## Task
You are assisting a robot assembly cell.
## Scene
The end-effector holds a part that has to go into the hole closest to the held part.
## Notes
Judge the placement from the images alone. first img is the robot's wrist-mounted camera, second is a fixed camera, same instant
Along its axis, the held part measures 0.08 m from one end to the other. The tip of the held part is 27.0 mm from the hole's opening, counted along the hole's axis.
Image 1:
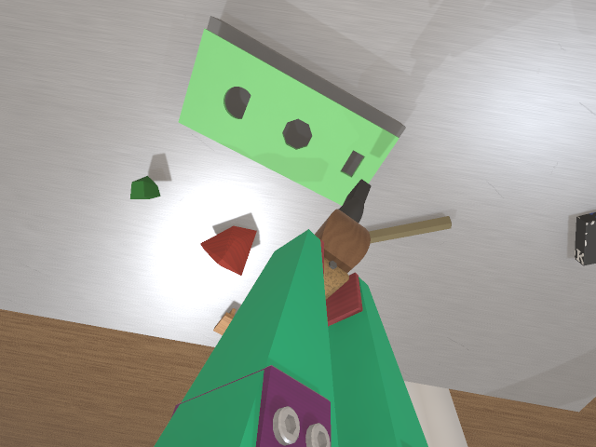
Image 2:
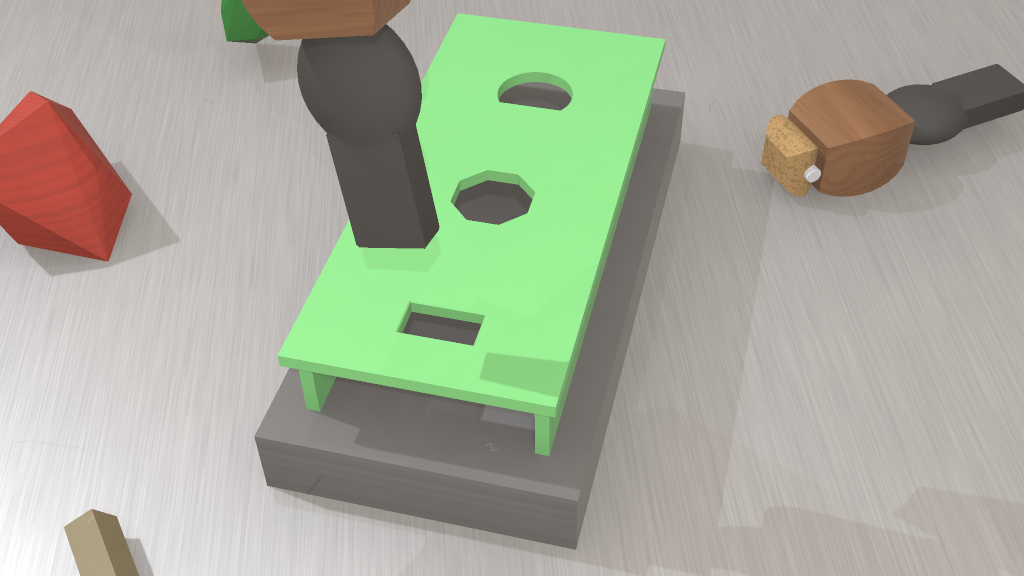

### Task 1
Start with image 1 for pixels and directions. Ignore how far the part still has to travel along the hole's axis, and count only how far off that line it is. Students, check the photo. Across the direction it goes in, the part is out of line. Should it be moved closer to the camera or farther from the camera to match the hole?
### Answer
Closer
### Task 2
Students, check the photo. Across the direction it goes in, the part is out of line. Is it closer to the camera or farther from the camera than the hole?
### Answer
Farther
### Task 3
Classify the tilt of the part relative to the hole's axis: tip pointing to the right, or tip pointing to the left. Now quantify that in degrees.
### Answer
right, 17 deg
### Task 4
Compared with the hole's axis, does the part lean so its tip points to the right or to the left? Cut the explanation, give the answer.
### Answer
right
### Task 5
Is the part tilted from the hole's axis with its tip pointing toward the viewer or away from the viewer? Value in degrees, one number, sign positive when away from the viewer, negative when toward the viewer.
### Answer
-2
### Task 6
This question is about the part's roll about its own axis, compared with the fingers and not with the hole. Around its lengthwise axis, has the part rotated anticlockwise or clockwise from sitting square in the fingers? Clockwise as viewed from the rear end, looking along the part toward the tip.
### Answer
anticlockwise
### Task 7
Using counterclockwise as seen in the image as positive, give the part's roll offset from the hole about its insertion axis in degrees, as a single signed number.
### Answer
-4
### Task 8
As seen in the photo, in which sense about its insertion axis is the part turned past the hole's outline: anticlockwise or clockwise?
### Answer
clockwise
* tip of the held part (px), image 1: [359, 190]
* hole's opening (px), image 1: [352, 164]
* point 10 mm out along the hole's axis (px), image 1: [353, 169]
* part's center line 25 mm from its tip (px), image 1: [349, 212]
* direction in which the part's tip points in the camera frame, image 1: [0.36, -0.54, 0.76]
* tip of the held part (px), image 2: [398, 239]
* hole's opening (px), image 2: [441, 322]
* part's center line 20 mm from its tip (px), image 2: [374, 141]
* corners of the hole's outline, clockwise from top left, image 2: [410, 301], [484, 314], [473, 344], [397, 331]
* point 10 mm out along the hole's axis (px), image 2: [438, 287]
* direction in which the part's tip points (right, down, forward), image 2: [0.17, 0.85, 0.50]
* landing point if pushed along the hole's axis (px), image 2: [409, 338]
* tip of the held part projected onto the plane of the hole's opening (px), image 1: [355, 174]
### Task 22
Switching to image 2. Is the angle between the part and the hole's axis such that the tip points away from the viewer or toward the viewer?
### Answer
toward
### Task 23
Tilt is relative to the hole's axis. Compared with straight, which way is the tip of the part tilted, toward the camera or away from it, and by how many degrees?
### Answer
Toward the camera, 15°
